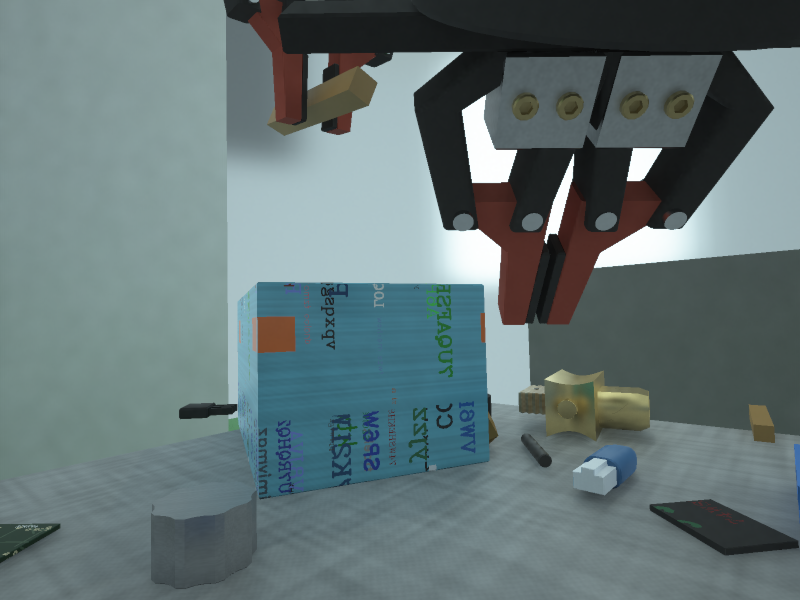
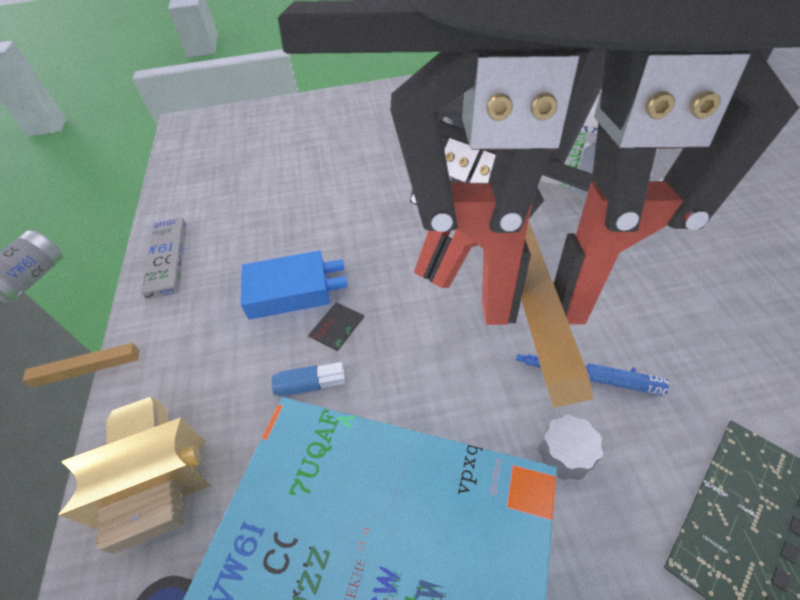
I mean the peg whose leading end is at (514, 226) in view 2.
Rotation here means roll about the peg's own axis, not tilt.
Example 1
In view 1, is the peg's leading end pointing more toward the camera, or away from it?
Toward
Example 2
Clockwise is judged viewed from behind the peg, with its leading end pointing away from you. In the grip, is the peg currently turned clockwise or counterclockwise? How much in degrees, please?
Counterclockwise, 22°
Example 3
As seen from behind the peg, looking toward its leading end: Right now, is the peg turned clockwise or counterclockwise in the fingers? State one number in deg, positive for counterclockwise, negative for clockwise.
22
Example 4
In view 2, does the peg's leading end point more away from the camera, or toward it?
Away
